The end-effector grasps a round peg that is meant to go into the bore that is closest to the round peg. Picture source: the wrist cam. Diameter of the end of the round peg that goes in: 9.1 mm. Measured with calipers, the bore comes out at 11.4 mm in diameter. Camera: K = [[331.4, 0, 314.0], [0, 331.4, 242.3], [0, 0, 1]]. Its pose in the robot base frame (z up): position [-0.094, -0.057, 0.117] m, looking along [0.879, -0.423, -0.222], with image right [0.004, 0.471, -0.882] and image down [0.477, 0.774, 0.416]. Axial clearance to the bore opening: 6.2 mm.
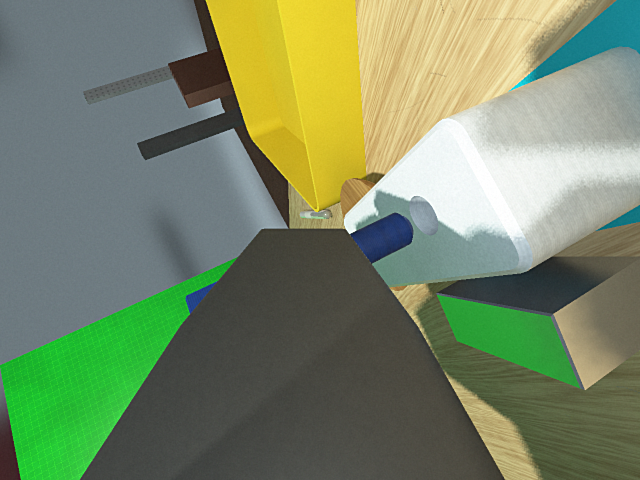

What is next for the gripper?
It's lined up and straight, so slide it straight in.
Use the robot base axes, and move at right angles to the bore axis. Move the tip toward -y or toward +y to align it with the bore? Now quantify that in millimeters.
-y, 0.7 mm
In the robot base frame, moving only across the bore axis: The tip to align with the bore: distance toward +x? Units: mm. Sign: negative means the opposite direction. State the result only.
0.4
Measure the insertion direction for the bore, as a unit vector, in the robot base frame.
[0.00, 0.00, -1.00]
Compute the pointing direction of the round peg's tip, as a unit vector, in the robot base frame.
[0.00, 0.00, -1.00]
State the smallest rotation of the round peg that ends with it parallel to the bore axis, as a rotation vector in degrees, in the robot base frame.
[0, 0, 0]
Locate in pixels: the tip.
[406, 226]
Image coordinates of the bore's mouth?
[423, 215]
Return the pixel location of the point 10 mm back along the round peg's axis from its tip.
[373, 242]
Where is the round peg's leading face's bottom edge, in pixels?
[411, 236]
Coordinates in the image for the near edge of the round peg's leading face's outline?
[411, 223]
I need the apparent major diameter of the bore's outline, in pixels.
43 px
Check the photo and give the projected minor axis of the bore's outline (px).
23 px
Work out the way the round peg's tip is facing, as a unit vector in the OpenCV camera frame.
[0.88, -0.42, 0.22]
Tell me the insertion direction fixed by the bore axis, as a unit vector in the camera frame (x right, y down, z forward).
[0.88, -0.42, 0.22]
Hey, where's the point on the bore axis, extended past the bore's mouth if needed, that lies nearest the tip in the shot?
[403, 225]
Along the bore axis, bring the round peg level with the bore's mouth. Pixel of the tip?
[425, 216]
